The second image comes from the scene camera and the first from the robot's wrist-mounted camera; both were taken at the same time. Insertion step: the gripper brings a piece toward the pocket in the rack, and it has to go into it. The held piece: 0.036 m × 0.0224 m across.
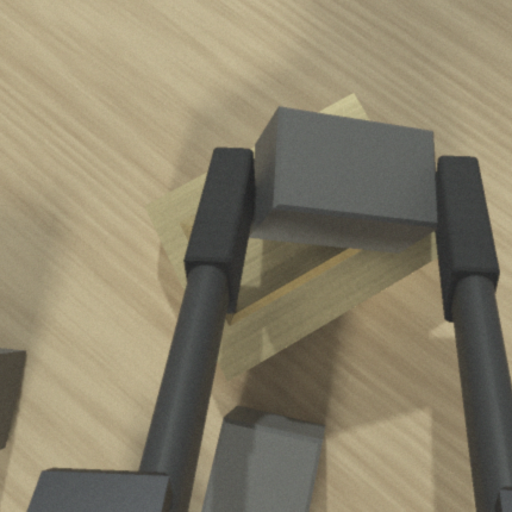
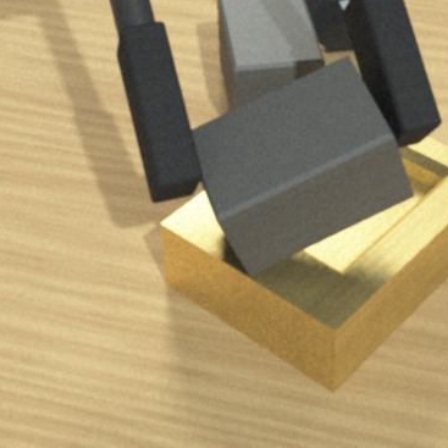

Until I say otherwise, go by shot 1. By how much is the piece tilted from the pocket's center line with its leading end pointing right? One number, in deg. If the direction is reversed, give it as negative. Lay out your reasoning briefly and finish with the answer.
Leading end at [325, 199]
20 mm back along its center line: [355, 170]
If it were straight, that would be at [323, 185]
The difference has a component of 32.2 px right
At about 4.75 px/mm, that's 32.2 / 4.75 = 6.8 mm
Its back end leans asin(6.8 / 20) = 20° that way, so its leading end points left
Answer: -20
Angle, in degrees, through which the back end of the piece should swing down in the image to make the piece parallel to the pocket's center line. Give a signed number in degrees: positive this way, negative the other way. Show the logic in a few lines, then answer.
Leading end at [325, 199]
20 mm back along its center line: [355, 170]
If it were straight, that would be at [323, 185]
The difference has a component of 15.9 px up in the image
At about 4.71 px/mm, that's 15.9 / 4.71 = 3.4 mm
Its back end leans asin(3.4 / 20) = 10° that way, so its leading end points down in the image
Answer: 10
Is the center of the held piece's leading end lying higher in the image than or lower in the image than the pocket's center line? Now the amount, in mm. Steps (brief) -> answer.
Leading end at [325, 199], pocket at [279, 230]
Gap along the axis ≈ 7.7 mm
Pushed straight in, it lands at [326, 204]
Its miss has a component of 26.0 px up in the image
Scale that way ≈ 4.13 px/mm
Offset = 26.0 / 4.13 = 6.3 mm
Answer: 6.3 mm higher
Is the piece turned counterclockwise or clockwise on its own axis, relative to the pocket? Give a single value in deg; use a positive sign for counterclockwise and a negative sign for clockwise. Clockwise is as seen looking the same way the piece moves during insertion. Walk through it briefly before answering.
Across its leading end, its midline runs from [254, 191] to [392, 208]
Matched to the pocket, that would run from [263, 230] to [382, 172]
So it's rolled about 31° clockwise
Answer: -31
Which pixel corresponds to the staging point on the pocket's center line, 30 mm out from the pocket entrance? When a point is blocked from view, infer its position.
[266, 214]
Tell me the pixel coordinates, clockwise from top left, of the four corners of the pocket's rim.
[189, 225], [323, 152], [369, 235], [233, 314]
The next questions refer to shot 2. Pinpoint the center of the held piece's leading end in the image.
[313, 195]
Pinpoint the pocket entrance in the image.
[350, 191]
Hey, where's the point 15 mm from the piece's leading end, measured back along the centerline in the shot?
[294, 156]
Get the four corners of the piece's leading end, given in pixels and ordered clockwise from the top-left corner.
[221, 194], [368, 123], [409, 197], [253, 272]
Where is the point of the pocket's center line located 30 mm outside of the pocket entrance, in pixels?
[355, 78]
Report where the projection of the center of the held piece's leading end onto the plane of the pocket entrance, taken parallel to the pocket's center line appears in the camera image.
[312, 223]
